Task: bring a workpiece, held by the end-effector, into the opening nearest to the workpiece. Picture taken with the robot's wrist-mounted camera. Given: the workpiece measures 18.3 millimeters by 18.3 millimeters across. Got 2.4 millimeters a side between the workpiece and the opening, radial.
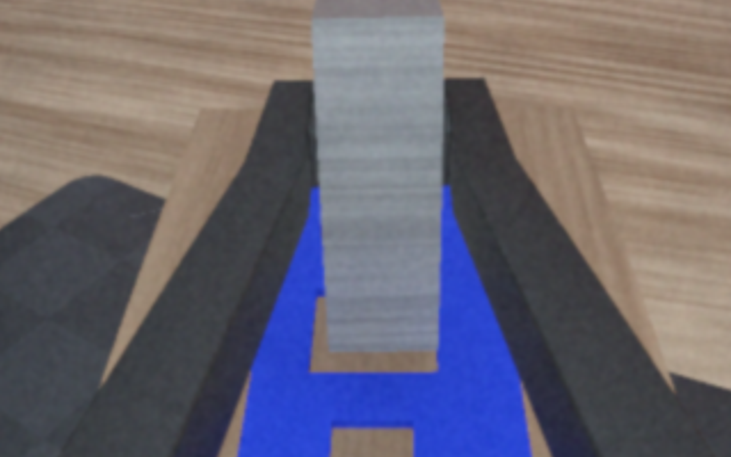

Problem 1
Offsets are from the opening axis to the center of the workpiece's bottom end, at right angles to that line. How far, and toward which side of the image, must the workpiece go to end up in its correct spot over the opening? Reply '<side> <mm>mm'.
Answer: left 1.6mm
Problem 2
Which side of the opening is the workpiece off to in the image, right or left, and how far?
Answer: Right, 1.6 mm
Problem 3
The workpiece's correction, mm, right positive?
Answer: -1.6 mm
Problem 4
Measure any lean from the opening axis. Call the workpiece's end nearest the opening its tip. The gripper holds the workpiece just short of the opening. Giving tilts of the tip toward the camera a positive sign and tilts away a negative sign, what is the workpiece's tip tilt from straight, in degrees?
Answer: +6°
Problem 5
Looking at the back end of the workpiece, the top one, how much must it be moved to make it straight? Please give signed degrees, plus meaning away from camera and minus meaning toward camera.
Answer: -6°
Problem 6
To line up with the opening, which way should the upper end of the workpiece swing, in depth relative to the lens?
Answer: Toward the lens
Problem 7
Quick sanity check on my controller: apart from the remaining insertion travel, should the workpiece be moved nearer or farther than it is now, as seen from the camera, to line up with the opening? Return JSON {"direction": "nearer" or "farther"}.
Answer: {"direction": "farther"}
